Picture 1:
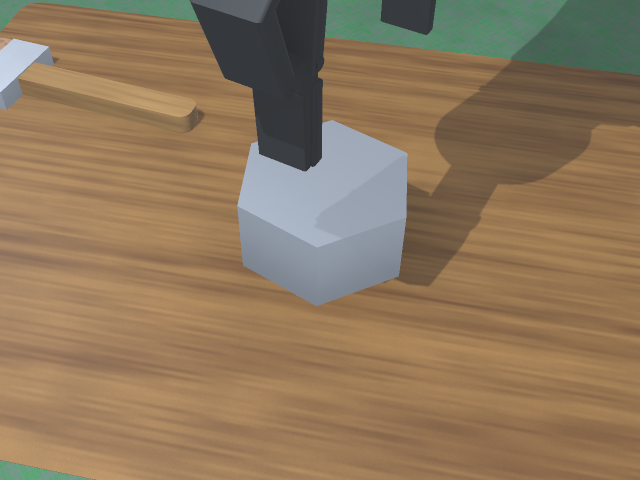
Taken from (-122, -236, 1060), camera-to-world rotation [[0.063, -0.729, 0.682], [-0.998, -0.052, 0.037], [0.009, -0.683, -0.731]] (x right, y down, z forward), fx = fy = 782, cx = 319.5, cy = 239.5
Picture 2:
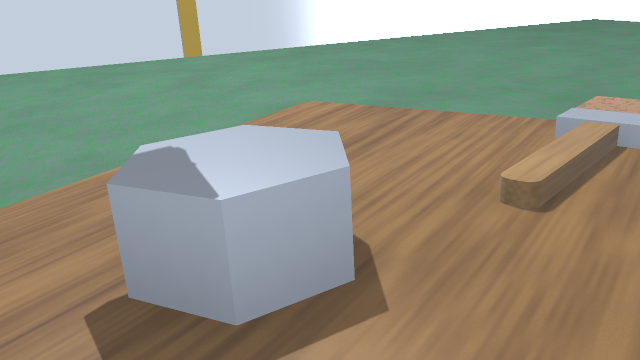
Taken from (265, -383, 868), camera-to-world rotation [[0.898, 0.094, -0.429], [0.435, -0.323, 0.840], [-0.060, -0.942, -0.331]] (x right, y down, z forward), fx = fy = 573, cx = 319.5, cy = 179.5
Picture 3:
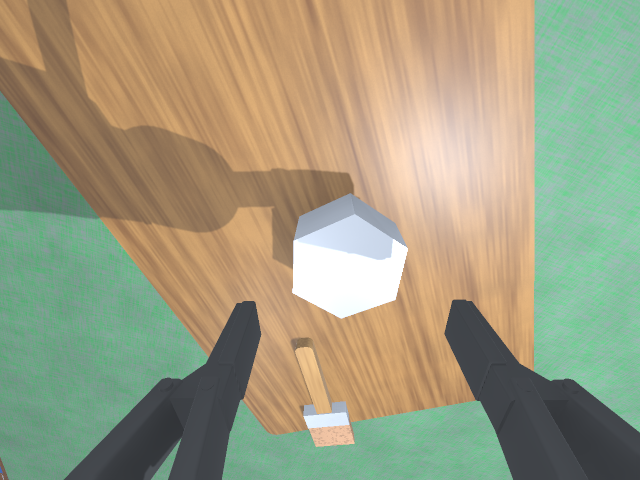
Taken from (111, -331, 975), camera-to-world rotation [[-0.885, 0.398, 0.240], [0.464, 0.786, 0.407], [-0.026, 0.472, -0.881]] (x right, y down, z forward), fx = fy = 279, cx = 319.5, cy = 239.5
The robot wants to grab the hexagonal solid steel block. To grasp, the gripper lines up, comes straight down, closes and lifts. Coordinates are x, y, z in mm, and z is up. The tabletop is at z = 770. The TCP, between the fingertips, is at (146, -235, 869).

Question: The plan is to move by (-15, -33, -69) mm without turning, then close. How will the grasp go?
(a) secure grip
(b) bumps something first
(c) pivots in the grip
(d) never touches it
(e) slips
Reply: e

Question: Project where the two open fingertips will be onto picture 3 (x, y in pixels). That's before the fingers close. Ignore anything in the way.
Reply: (273, 202) and (417, 199)

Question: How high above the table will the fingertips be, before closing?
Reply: 30 mm

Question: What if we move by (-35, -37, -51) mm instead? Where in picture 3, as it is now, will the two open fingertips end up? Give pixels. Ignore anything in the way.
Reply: (292, 193) and (457, 189)

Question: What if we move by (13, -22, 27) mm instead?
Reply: (187, 338) and (425, 337)

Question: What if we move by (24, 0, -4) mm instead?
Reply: (223, 327) and (399, 326)

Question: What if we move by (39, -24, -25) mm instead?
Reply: (189, 281) and (351, 279)
